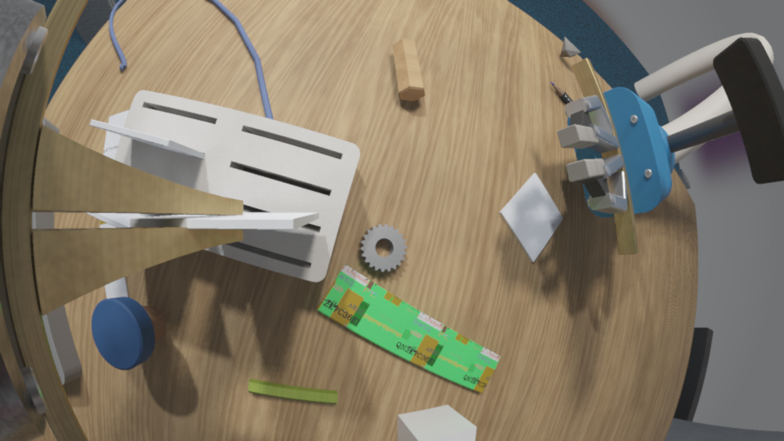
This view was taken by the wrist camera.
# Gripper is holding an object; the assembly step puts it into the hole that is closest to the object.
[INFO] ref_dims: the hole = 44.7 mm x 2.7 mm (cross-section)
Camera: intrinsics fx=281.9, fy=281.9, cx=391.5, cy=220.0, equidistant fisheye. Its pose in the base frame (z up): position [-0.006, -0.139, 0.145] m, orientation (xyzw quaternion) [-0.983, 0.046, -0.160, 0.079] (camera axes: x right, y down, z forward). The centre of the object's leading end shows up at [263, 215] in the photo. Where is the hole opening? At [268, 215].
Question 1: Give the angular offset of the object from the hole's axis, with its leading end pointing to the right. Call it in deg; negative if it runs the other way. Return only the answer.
5
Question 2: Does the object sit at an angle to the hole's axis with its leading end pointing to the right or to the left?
Right
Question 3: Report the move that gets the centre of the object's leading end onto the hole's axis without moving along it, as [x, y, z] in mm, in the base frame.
[1.1, -0.2, 0.1]
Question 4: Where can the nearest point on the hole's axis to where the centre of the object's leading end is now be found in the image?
[266, 215]
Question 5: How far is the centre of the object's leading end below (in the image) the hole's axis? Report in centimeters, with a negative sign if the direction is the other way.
-0.01
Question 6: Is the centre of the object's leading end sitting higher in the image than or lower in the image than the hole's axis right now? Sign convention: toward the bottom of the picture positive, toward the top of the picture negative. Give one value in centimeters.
-0.01
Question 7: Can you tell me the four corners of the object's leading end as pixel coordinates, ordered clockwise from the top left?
[214, 212], [318, 212], [318, 218], [214, 218]
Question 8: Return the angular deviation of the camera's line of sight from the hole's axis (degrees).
11°
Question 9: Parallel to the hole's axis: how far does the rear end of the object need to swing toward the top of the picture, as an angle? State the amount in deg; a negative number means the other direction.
-1
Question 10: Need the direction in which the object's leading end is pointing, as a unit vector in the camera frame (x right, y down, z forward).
[-0.16, -0.05, 0.99]
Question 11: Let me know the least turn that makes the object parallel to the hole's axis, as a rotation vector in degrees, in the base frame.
[2, 5, 1]
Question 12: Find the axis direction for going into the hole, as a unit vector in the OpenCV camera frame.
[-0.24, -0.07, 0.97]
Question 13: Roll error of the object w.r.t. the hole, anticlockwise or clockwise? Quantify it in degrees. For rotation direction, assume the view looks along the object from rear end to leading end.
Anticlockwise, 16°
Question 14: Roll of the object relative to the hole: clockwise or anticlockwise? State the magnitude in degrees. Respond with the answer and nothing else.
Anticlockwise, 16°
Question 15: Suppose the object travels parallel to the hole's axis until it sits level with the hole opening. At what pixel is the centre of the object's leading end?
[266, 214]
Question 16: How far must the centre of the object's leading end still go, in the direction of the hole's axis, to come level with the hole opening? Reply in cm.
Hard to tell when looking along the axis: roughly 0.00 to 0.80 cm. A side view would help.
